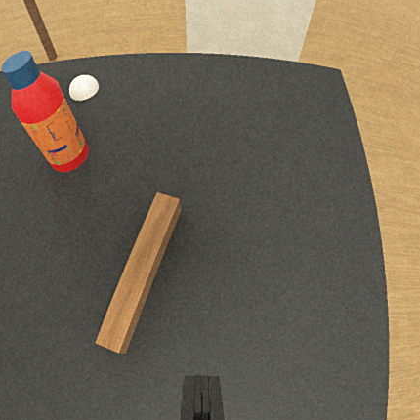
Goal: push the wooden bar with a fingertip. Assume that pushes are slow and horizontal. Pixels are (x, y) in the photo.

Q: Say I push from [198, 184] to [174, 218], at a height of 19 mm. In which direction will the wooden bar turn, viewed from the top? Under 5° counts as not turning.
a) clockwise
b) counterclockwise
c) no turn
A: c
